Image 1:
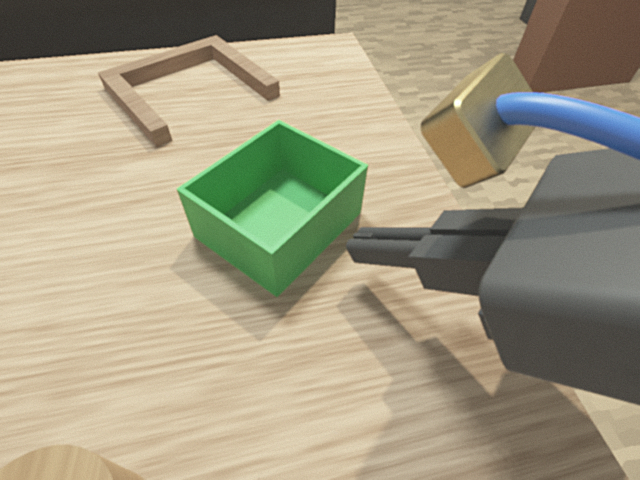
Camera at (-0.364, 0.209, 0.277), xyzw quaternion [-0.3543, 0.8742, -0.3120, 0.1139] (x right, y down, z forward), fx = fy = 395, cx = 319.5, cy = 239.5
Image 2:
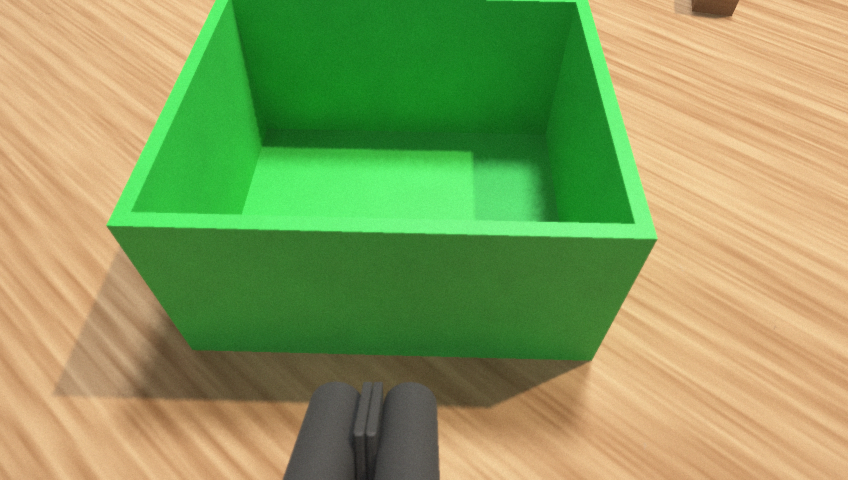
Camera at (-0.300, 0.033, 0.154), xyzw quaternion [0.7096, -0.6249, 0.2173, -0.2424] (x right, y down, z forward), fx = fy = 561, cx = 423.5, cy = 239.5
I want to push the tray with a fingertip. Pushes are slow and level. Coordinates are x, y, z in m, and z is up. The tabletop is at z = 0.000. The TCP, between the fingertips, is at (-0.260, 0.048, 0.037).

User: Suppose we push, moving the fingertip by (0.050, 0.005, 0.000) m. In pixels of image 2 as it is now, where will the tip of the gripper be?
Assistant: (389, 238)

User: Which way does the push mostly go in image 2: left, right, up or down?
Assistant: up

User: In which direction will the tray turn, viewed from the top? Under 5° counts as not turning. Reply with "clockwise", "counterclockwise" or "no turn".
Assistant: no turn

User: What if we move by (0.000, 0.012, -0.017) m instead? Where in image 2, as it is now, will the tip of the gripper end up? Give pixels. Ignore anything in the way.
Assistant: (326, 444)

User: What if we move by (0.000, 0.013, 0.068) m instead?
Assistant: (223, 202)

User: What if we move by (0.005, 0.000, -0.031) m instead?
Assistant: (385, 450)

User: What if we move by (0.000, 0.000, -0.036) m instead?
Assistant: (383, 473)
